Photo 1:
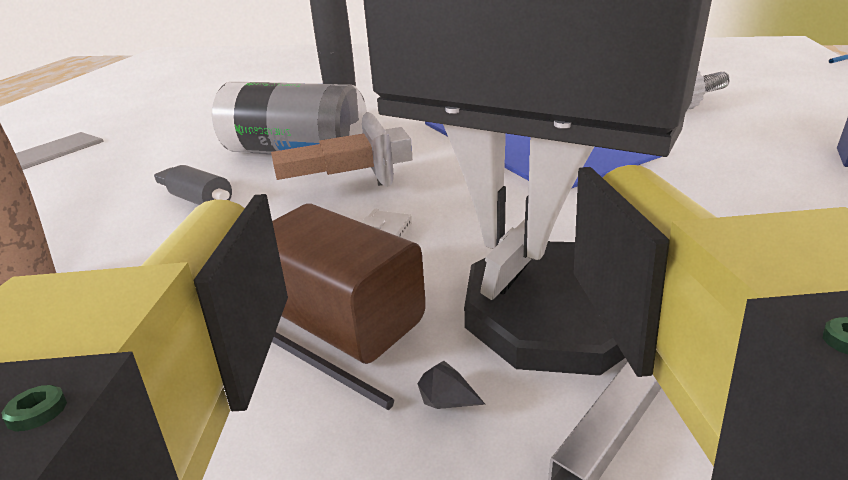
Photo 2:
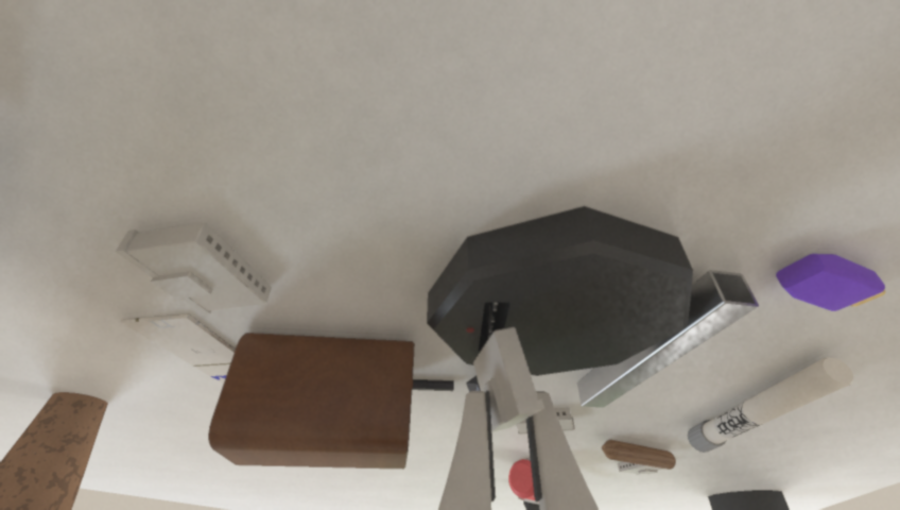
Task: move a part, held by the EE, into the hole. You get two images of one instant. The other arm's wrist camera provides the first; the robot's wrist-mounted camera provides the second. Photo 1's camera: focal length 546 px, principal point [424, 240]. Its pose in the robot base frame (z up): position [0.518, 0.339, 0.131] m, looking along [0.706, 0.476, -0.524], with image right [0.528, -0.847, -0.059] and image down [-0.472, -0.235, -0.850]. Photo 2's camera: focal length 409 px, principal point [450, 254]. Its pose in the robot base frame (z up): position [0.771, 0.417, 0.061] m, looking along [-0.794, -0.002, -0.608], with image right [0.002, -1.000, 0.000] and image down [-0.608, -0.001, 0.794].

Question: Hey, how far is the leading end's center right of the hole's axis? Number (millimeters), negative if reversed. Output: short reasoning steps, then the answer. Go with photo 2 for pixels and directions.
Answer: Leading end at [491, 346], hole at [492, 329]
Gap along the axis ≈ 2.3 mm
Pushed straight in, it lands at [491, 338]
Its miss has a component of 1.9 px left
Scale that way ≈ 3.77 px/mm
Offset = 1.9 / 3.77 = 0.5 mm
=> -0.5
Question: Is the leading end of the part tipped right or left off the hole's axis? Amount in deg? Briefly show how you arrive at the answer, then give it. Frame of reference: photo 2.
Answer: Leading end at [491, 346]
10 mm back along its center line: [502, 383]
If it were straight, that would be at [494, 382]
The difference has a component of 8.6 px right
At about 3.94 px/mm, that's 8.6 / 3.94 = 2.2 mm
Its rear end leans asin(2.2 / 10) = 13° that way, so its leading end points left
=> left, 13°
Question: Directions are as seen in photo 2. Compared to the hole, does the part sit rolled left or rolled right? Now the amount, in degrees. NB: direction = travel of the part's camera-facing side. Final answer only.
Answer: right, 7°
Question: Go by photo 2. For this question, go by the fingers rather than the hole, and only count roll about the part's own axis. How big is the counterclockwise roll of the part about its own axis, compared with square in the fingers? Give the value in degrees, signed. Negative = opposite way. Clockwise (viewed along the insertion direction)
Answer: -9
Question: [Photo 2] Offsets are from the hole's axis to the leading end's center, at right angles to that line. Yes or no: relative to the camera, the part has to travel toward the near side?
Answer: Yes
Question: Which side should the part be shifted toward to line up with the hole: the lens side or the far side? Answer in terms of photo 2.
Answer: the lens side
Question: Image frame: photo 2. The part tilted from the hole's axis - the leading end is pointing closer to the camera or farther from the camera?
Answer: closer
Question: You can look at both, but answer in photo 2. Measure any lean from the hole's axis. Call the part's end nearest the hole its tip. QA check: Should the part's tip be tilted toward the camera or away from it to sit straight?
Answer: The tip should be tilted 10° away from the camera.
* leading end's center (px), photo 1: [506, 275]
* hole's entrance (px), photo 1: [512, 272]
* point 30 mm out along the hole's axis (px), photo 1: [514, 201]
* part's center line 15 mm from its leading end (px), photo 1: [514, 247]
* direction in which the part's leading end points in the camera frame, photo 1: [-0.07, 0.69, 0.72]
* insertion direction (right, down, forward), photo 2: [0.00, -0.79, 0.61]
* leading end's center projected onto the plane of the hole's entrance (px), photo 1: [506, 280]
